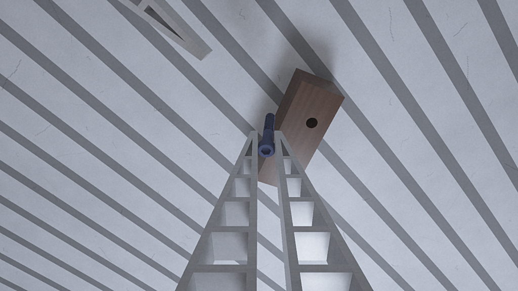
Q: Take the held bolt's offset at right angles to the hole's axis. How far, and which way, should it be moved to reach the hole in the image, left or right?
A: 24.3 mm right

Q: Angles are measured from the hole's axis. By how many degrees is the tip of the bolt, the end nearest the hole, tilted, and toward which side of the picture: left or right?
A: 7° to the right

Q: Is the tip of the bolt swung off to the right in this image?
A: Yes.

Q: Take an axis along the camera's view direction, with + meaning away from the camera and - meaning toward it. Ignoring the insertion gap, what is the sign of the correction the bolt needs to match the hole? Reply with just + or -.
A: +

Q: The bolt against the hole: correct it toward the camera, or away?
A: away

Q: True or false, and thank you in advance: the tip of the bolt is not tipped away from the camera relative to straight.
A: True

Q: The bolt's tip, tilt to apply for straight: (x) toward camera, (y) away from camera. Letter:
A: y

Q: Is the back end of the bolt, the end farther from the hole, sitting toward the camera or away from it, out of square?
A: Away from it
